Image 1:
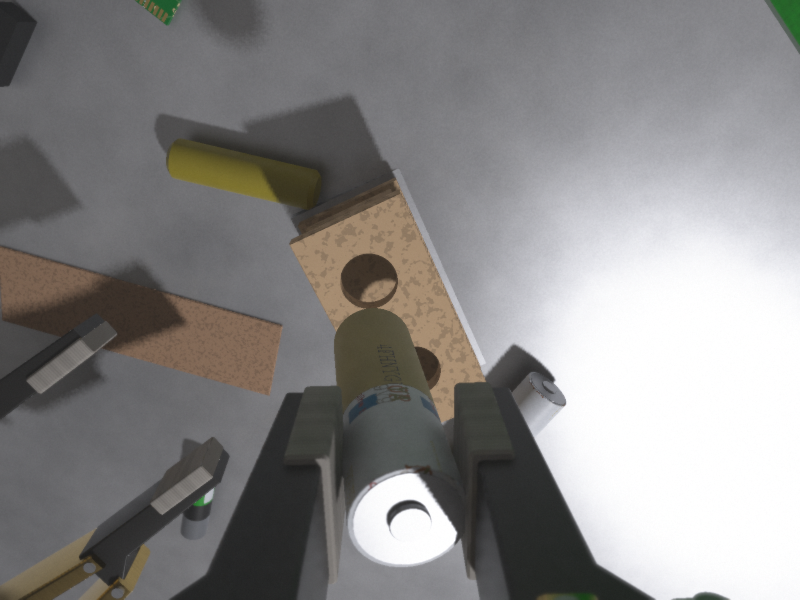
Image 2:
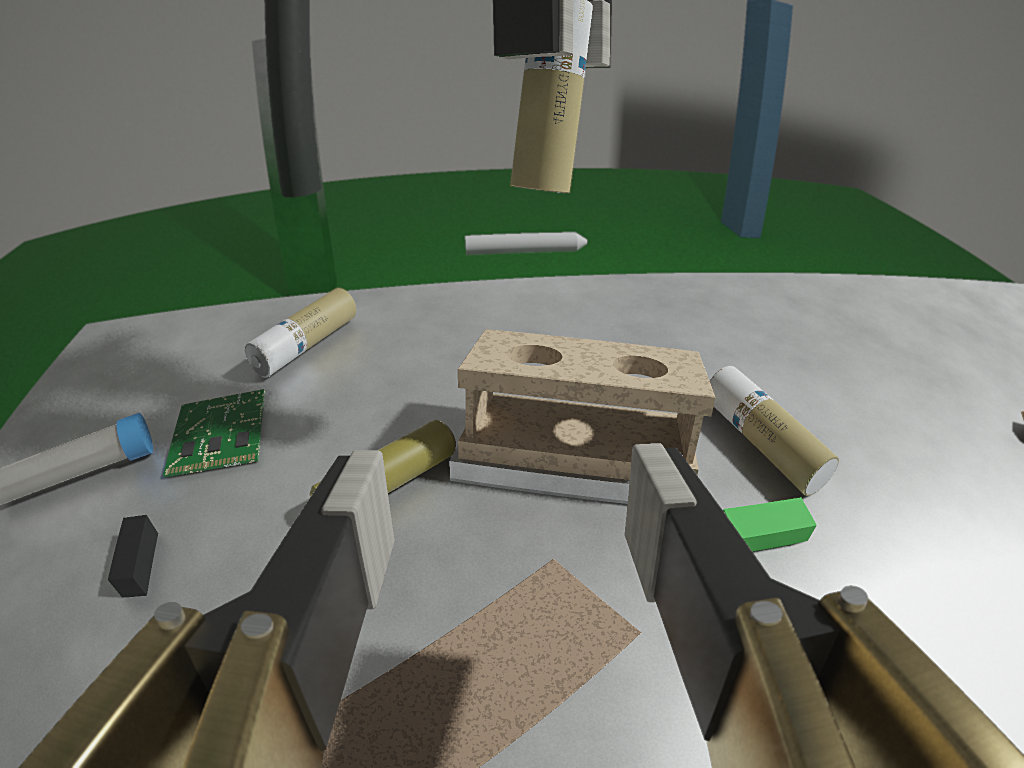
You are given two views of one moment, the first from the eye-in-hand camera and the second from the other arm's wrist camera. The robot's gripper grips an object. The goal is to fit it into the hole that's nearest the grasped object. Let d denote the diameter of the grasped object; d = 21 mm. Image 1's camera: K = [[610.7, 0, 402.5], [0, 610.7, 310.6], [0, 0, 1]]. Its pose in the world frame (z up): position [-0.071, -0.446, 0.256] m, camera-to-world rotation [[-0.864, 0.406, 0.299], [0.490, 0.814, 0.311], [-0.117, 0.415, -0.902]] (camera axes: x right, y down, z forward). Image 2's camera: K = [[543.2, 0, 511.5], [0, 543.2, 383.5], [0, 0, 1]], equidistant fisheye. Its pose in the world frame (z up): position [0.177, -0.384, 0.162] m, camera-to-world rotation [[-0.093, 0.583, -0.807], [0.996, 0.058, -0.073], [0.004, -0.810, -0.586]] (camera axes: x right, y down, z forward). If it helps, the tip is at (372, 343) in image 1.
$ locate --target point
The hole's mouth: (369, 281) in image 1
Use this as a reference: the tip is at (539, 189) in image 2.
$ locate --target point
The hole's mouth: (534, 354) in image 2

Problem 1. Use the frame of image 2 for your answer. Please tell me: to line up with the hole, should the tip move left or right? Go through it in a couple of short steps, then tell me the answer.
Tip at (539, 189), hole at (534, 354)
Gap along the axis ≈ 62.5 mm
Pushed straight in, it lands at (531, 353)
Its miss has a component of 3.6 px left
Scale that way ≈ 2.6 px/mm
Offset = 3.6 / 2.6 = 1.4 mm
So: right
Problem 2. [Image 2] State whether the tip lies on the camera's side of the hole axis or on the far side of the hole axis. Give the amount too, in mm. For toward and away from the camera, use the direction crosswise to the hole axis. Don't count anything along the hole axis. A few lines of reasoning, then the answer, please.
Image 2: tip at (539, 189), hole at (534, 354)
Image 1: tip at (372, 343), hole at (369, 281)
Let g be the gap along the axis, d the offset away from image 2's camera, and s the offset to the right in image 2
s ≈ -1.4 mm
In image 2 it looks 58.6 mm out along the axis: 0.93 g + 0.37 d = 58.6
In image 1 it looks 0.6 mm across the axis (right is positive): 0.85 d + 0.52 s = 0.6
Solving: g = 62.4 mm, d = 1.6 mm
So: 1.6 mm to the far side
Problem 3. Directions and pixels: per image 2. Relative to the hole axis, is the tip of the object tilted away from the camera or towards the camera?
towards
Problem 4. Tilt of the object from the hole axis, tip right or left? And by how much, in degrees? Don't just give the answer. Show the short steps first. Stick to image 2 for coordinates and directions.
Tip at (539, 189)
30 mm back along its center line: (550, 106)
If it were straight, that would be at (543, 105)
The difference has a component of 6.2 px right
At about 2.9 px/mm, that's 6.2 / 2.9 = 2.1 mm
Its tail end leans asin(2.1 / 30) = 4° that way, so its tip points left
So: 4 deg left
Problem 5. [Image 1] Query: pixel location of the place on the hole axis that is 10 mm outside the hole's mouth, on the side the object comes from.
(369, 290)
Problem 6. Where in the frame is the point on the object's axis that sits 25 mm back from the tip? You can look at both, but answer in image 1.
(381, 388)
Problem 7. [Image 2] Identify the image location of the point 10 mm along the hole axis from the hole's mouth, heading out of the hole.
(536, 330)
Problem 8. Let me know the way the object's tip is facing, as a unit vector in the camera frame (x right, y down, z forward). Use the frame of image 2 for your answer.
[-0.11, 0.92, 0.38]
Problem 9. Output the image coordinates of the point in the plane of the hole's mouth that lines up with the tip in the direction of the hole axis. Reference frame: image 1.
(370, 276)
